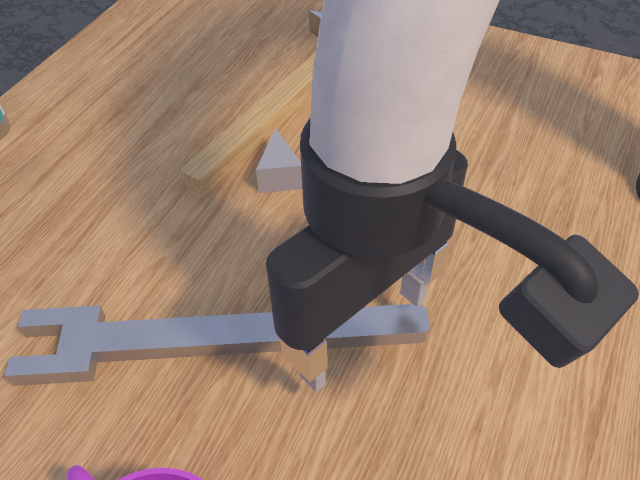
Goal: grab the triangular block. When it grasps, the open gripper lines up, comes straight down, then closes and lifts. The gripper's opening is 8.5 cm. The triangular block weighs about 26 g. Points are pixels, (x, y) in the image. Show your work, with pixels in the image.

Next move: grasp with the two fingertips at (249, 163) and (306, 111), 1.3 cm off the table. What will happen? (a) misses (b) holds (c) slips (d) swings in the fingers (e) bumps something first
Way in: clear.
The fingers overlap it by 1.5 cm from their tips.
They meet a corner or a slope.
That's too steep for friction to hold.
Answer: c
